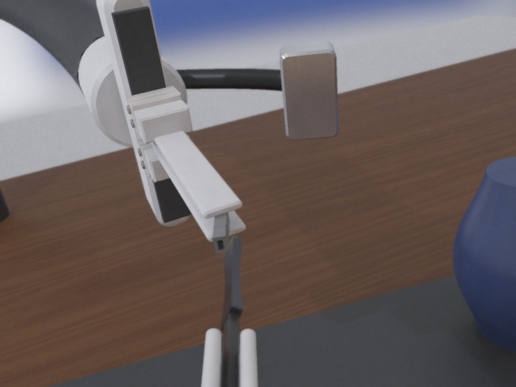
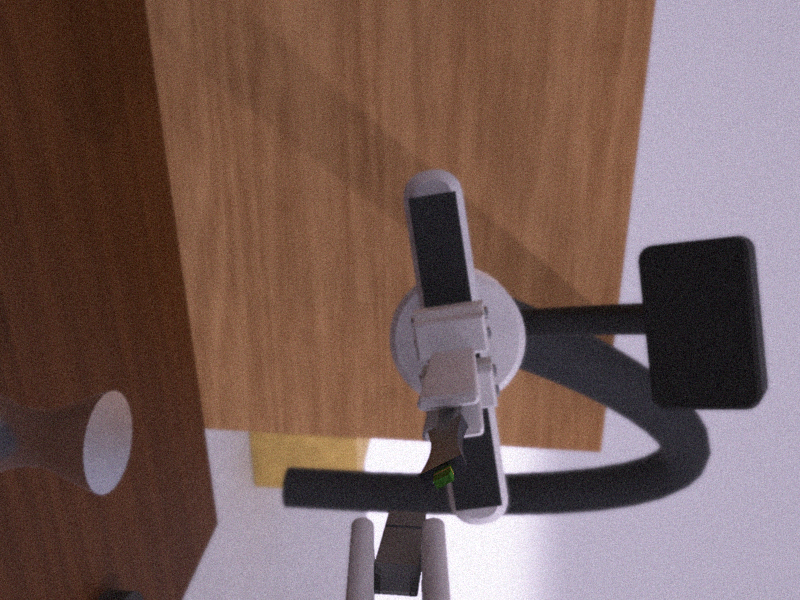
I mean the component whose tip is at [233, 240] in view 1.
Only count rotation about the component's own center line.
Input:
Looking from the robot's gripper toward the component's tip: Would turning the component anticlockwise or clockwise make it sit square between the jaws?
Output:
anticlockwise
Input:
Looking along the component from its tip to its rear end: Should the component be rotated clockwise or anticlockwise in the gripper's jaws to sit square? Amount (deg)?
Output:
clockwise, 19°
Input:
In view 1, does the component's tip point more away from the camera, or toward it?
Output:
away
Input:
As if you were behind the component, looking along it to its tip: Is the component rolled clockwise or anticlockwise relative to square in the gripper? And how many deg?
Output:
clockwise, 19°
